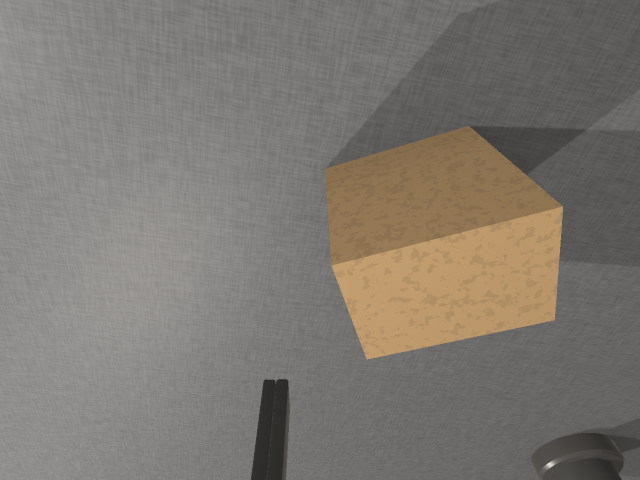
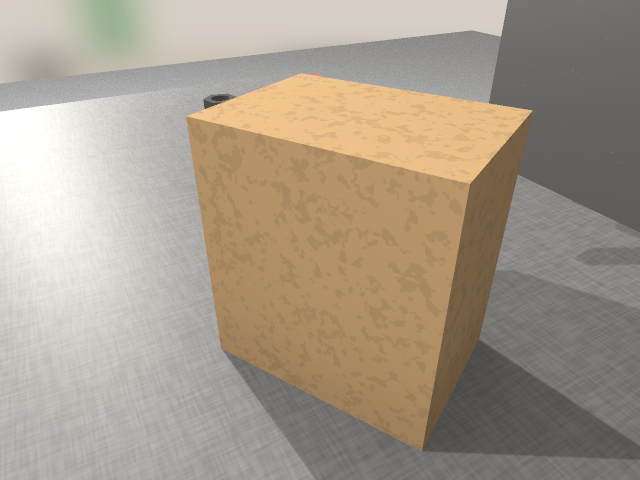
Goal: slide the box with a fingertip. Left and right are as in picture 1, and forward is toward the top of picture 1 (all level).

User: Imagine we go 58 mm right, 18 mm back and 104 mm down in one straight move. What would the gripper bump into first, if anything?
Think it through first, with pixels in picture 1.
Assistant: Path of the gripper's tip: [277, 392] to [400, 238]
Height above the table: 143 mm to 39 mm
After 58 mm, a finger hits the box at [357, 305].
Answer: The box
